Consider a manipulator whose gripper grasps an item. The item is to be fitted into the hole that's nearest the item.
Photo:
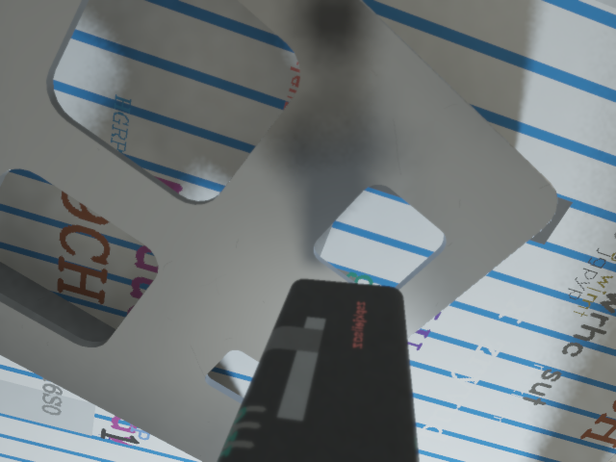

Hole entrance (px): (378, 246)
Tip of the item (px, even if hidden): (344, 329)
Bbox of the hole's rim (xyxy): [306, 176, 453, 306]
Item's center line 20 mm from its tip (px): (337, 376)
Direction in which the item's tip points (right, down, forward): [0.17, -0.36, 0.92]
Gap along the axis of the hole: 3.0 cm
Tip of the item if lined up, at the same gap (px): (389, 297)
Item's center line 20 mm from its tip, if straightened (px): (346, 382)
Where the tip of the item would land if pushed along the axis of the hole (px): (342, 274)
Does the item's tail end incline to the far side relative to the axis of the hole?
No
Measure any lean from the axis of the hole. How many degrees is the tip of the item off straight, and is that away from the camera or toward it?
6°, away from the camera
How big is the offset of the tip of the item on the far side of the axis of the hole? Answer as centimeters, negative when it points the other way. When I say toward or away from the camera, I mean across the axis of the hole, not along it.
1.0
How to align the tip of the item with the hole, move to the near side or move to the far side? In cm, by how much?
1.0 cm to the near side
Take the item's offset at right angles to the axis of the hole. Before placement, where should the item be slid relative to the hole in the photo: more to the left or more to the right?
It should be slid more to the right.
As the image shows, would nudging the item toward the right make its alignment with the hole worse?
No
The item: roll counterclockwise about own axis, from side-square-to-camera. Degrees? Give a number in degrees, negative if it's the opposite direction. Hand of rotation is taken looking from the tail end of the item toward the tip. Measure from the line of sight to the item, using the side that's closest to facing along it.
5
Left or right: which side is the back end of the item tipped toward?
Left
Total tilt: 8°
